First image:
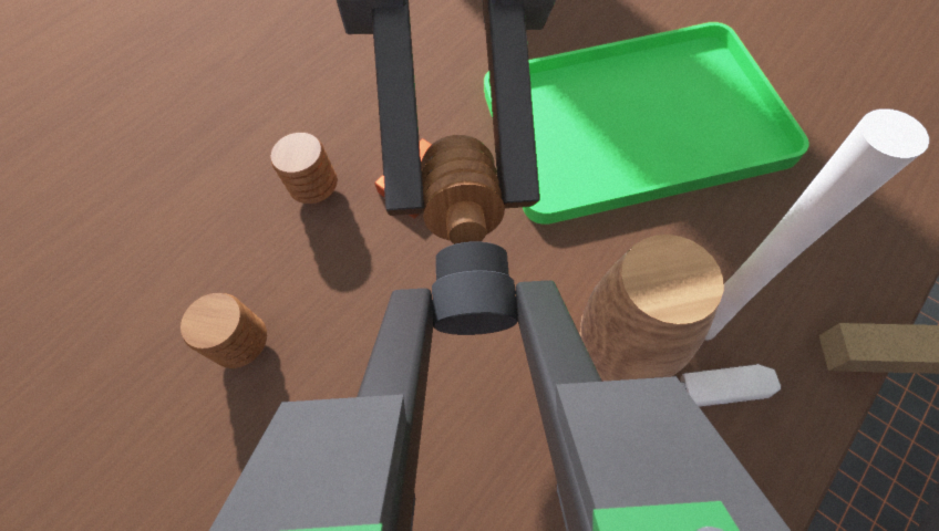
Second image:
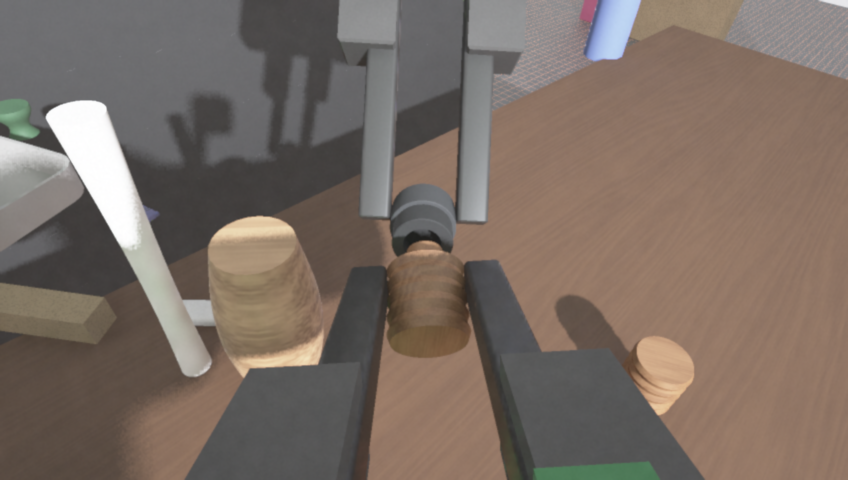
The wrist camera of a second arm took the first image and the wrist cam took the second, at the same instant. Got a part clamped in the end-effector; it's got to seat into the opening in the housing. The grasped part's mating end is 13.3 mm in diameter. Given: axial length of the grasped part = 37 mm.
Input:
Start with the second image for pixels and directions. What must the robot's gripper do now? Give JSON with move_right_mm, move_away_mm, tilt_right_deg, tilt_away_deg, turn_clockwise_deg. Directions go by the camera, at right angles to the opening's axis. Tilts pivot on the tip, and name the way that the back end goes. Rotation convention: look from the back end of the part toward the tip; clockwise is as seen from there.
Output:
{"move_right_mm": -0.9, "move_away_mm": 2.3, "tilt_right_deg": -4, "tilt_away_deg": -17, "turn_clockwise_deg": 0}
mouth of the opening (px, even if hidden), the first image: [471, 255]
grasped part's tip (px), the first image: [467, 234]
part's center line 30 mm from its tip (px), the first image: [458, 174]
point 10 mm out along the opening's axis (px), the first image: [469, 228]
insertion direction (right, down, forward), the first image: [0.06, 0.93, -0.36]
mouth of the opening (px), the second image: [422, 244]
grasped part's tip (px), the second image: [424, 250]
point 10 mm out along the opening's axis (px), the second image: [421, 261]
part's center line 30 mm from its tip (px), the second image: [428, 324]
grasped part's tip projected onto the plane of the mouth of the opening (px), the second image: [424, 239]
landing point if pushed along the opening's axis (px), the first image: [468, 253]

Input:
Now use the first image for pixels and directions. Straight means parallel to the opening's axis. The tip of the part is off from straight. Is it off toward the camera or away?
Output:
toward

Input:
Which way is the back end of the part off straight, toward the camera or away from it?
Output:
Away from the camera, by 17°.
